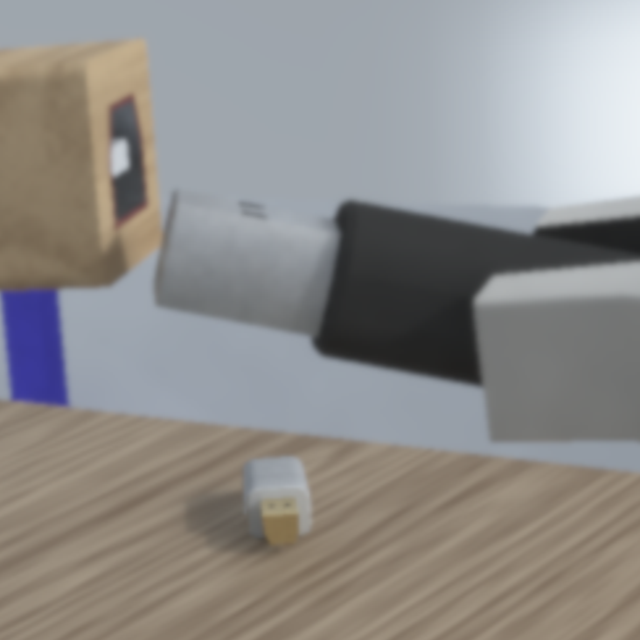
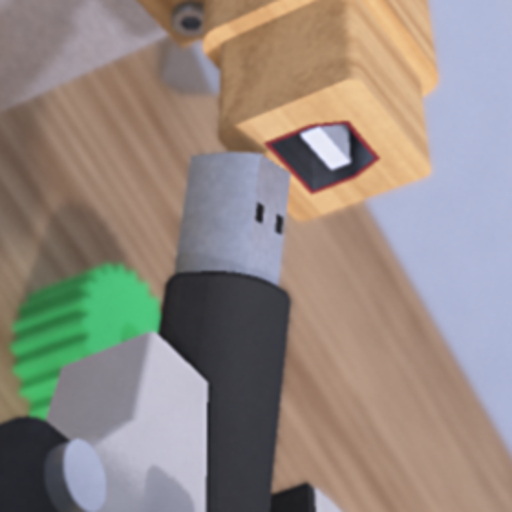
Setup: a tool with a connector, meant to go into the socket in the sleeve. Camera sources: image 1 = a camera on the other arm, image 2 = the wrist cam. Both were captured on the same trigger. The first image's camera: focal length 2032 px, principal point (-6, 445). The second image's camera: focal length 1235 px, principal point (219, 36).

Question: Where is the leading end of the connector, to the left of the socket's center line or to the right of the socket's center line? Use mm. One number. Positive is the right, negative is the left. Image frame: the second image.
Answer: -8.1
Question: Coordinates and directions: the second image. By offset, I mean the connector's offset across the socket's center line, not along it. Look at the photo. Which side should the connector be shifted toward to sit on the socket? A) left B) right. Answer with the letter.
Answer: B
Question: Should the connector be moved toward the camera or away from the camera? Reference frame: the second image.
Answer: away from the camera
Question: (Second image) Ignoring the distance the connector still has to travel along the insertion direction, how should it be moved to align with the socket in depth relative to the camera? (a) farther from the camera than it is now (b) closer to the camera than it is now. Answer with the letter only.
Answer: a
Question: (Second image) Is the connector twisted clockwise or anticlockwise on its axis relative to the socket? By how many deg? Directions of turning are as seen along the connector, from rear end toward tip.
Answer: 1° clockwise
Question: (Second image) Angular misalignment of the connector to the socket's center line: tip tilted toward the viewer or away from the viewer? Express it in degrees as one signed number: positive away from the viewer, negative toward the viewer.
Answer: -21
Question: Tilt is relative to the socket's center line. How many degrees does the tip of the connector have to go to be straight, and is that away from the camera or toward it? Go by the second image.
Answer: 21°, away from the camera
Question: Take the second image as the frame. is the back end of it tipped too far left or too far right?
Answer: left
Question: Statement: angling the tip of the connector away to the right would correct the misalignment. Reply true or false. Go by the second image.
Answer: false
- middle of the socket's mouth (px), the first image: (126, 159)
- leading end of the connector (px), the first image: (163, 244)
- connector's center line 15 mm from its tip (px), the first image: (369, 284)
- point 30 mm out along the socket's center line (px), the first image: (539, 135)
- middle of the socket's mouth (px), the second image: (325, 154)
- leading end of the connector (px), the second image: (244, 164)
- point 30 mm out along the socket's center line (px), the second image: (337, 426)
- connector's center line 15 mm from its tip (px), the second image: (225, 317)
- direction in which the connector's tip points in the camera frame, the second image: [0.13, -0.90, 0.42]
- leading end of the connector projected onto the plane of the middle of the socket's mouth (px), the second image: (245, 132)
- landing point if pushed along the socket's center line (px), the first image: (107, 246)
